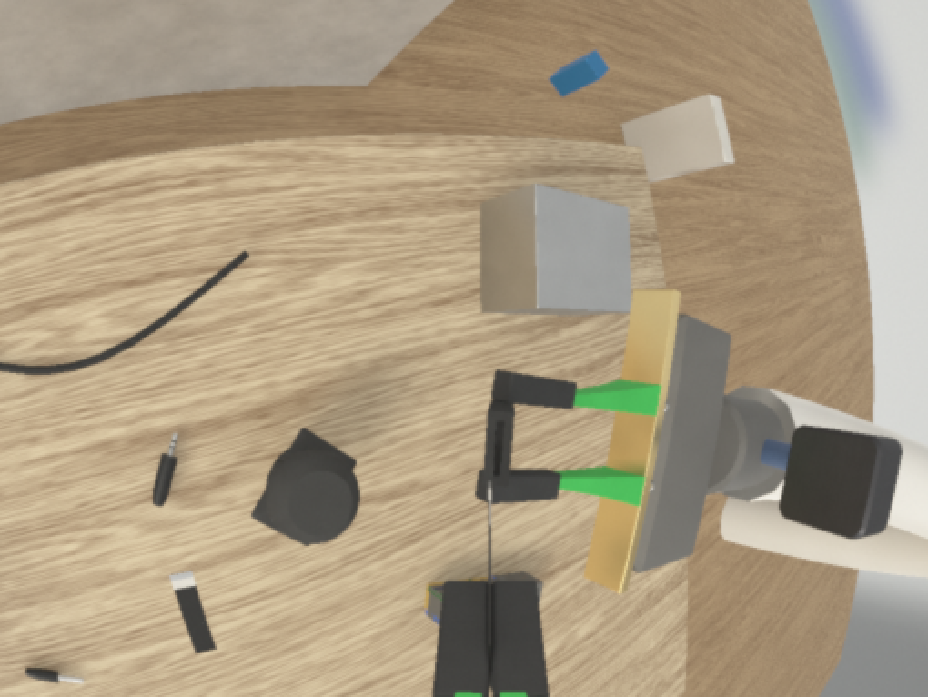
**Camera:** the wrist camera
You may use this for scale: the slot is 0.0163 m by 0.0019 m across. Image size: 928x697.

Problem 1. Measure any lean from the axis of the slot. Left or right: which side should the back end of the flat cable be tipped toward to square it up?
Left

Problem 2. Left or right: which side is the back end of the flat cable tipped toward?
Right

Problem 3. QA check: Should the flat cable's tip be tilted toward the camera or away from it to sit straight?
The tip should be tilted 14° away from the camera.

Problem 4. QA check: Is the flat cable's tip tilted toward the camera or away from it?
The tip is tilted 14° toward the camera.

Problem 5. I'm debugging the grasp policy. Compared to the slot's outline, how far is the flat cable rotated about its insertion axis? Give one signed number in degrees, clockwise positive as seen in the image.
-4°

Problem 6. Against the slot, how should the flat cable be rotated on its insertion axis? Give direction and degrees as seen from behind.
Clockwise 4°

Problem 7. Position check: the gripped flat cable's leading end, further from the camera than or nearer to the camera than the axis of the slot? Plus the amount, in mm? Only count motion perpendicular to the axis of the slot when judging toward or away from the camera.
15 mm further

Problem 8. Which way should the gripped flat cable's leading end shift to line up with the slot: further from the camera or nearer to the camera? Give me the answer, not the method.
nearer

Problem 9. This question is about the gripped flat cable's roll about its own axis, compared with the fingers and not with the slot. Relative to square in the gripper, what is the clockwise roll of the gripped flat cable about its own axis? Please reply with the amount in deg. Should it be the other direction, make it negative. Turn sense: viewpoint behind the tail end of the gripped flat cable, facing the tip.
-1

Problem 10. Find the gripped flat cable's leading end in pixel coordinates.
(489, 503)

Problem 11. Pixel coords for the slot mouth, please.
(498, 449)

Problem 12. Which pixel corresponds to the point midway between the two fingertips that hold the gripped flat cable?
(490, 594)

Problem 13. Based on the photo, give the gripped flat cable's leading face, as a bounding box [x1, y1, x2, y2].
[488, 481, 491, 524]

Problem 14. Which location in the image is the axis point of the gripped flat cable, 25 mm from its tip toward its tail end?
(490, 559)

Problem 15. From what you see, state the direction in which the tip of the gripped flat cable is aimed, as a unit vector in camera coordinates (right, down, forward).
[0.00, -0.29, 0.96]

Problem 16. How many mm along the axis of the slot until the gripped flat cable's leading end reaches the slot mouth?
Hard to tell from nearly end-on: probably 0 to 10 mm. A side view would settle it.

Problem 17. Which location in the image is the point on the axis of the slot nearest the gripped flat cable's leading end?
(498, 452)

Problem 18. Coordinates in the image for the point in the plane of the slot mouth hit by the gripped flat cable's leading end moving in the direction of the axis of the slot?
(490, 499)
